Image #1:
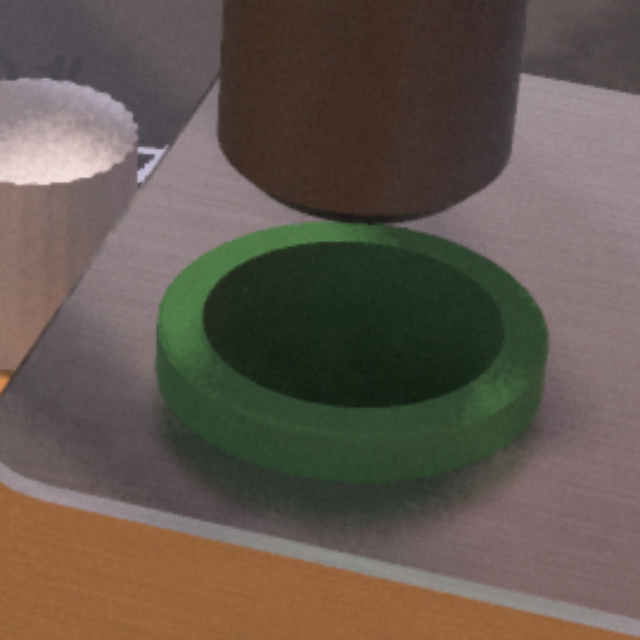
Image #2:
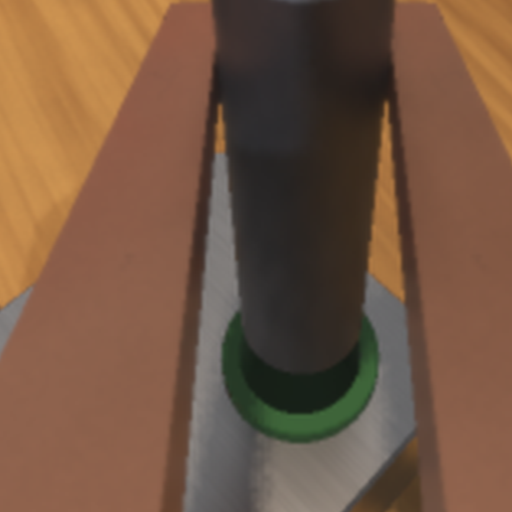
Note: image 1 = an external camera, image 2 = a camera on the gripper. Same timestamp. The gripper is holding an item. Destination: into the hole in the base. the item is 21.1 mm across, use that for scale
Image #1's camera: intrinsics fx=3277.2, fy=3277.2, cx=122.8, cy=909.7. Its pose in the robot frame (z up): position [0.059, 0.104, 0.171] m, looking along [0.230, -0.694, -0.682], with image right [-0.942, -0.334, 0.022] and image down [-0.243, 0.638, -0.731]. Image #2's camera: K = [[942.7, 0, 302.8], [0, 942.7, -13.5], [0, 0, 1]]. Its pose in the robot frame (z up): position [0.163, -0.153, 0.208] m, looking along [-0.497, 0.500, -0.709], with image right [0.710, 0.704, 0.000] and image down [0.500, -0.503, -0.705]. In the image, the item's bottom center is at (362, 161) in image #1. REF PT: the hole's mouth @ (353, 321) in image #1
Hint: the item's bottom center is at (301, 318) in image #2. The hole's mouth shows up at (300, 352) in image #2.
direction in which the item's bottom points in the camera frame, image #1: [-0.02, 0.73, 0.69]
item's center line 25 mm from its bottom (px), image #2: (302, 244)
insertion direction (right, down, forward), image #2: [0.00, 0.70, 0.71]
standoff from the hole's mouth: 14 mm
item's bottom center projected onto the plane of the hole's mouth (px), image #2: (301, 352)
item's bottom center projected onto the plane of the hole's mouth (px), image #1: (349, 322)
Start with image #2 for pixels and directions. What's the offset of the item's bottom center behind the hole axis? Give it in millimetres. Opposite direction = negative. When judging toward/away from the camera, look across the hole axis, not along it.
0
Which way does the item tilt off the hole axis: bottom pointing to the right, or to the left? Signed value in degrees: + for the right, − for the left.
0
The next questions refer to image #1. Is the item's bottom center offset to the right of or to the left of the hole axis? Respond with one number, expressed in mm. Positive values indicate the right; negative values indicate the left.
0
